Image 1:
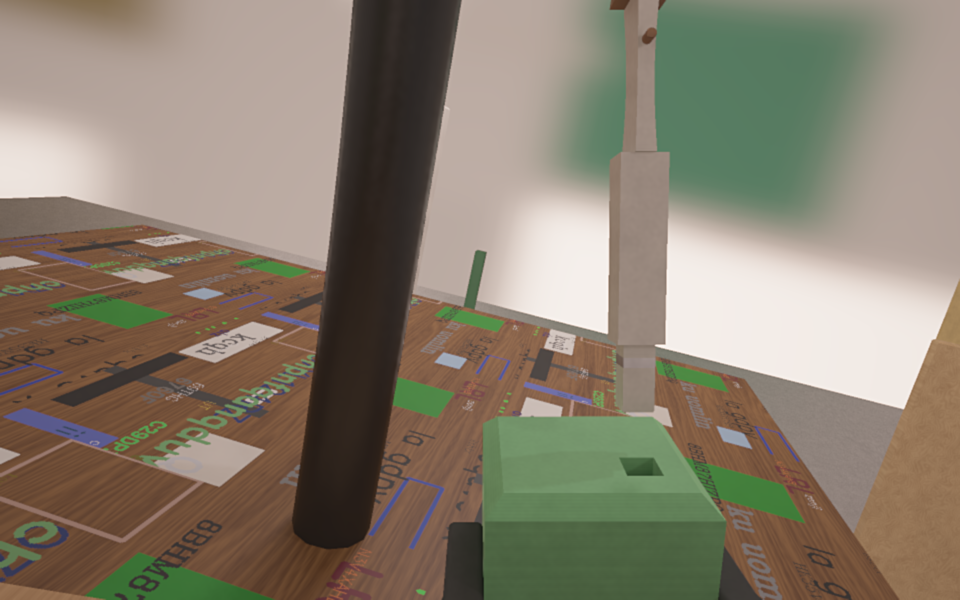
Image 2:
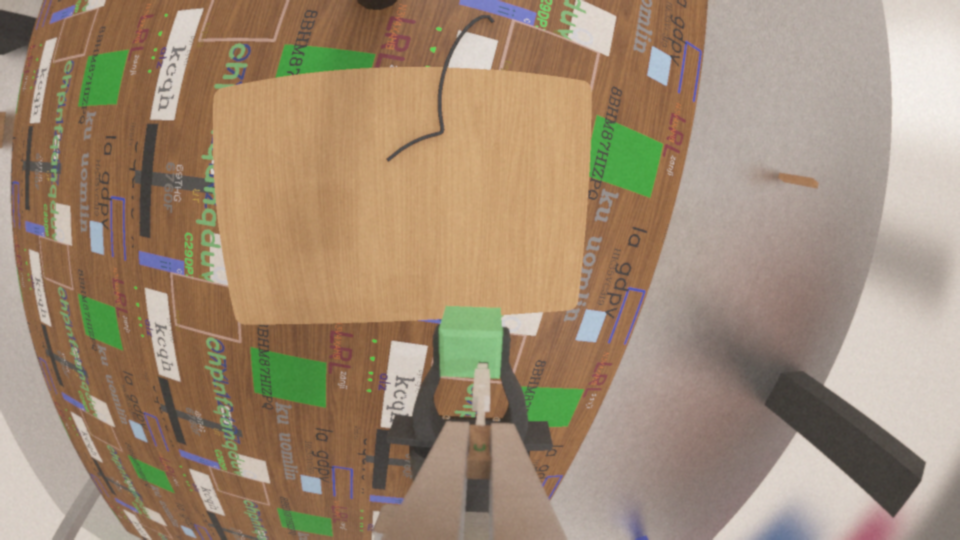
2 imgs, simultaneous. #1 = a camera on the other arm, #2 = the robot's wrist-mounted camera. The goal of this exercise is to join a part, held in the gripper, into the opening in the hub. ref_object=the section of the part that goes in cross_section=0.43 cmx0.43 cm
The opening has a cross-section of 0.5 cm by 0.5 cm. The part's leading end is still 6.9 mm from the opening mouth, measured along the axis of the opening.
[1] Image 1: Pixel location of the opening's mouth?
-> (640, 466)
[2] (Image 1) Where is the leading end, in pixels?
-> (634, 408)
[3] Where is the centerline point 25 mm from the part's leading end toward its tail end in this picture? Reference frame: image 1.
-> (637, 230)
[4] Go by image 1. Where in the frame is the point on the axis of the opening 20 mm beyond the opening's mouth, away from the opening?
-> (651, 326)
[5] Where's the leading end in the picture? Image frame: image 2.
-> (482, 367)
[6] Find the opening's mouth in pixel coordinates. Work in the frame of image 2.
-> (483, 366)
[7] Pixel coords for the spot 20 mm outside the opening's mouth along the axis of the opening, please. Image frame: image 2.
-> (482, 390)
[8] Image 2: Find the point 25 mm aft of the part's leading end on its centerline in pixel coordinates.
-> (481, 391)
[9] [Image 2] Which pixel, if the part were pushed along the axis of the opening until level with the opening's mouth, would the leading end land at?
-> (482, 359)
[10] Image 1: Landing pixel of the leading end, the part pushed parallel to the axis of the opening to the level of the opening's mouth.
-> (631, 453)
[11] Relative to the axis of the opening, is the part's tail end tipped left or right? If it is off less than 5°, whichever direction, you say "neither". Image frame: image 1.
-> neither
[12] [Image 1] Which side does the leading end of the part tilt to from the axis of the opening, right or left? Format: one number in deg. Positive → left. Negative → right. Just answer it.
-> -2.9
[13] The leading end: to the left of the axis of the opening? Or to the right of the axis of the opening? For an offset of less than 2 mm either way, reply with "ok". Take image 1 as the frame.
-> ok
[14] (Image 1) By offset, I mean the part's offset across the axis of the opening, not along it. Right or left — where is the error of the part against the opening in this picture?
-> Left
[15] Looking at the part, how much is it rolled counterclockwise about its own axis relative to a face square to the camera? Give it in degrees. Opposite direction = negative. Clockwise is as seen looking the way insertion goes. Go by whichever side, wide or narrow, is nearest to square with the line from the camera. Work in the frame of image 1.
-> +14.9
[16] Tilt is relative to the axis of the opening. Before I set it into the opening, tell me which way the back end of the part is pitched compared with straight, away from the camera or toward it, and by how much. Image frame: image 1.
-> Away from the camera by 10.1°
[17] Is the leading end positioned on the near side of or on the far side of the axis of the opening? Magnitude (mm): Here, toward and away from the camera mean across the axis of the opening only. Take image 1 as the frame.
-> 3.4 mm to the far side
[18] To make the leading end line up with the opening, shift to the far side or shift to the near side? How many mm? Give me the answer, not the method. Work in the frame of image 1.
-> 3.4 mm to the near side
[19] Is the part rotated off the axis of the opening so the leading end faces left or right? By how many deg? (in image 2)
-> 0.0°
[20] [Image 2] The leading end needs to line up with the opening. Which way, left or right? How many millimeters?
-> 0.4 mm right
